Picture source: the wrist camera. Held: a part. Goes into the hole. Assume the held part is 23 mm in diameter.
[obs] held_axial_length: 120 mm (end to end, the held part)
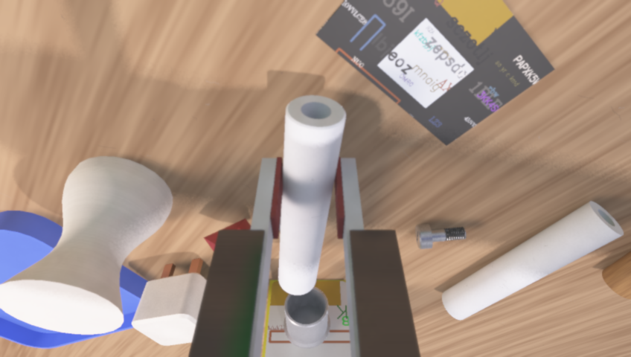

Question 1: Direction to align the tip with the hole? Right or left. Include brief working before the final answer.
Tip at [297, 277], hole at [306, 305]
Gap along the axis ≈ 17.7 mm
Pushed straight in, it lands at [298, 292]
Its miss has a component of 7.3 px left
Scale that way ≈ 1.58 px/mm
Offset = 7.3 / 1.58 = 4.6 mm
Answer: Right
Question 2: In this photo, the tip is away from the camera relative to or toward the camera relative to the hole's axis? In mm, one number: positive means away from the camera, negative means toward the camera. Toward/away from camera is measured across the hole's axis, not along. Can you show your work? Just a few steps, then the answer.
Tip at [297, 277], hole at [306, 305]
Gap along the axis ≈ 17.7 mm
Pushed straight in, it lands at [298, 292]
Its miss has a component of 13.6 px away from the camera
Scale that way ≈ 1.47 px/mm
Offset = 13.6 / 1.47 = 9.3 mm
Answer: 9.3
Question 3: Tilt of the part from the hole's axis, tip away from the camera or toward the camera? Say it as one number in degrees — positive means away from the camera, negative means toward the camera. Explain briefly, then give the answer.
Tip at [297, 277]
50 mm back along its center line: [303, 225]
If it were straight, that would be at [293, 226]
The difference has a component of 0.2 px away from the camera
At about 1.54 px/mm, that's 0.2 / 1.54 = 0.1 mm
Its tail end leans asin(0.1 / 50) = 0° that way
Answer: 0
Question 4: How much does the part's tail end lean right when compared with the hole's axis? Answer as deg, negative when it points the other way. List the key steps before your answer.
Tip at [297, 277]
50 mm back along its center line: [303, 225]
If it were straight, that would be at [293, 226]
The difference has a component of 9.3 px right
At about 1.96 px/mm, that's 9.3 / 1.96 = 4.7 mm
Its tail end leans asin(4.7 / 50) = 5° that way, so its tip points left
Answer: 5
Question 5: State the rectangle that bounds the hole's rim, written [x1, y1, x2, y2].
[286, 287, 325, 324]
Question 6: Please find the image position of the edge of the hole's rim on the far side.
[305, 287]
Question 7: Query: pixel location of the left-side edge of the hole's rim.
[286, 306]
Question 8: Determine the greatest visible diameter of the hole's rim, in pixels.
39
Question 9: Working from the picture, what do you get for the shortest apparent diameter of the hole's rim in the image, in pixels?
37
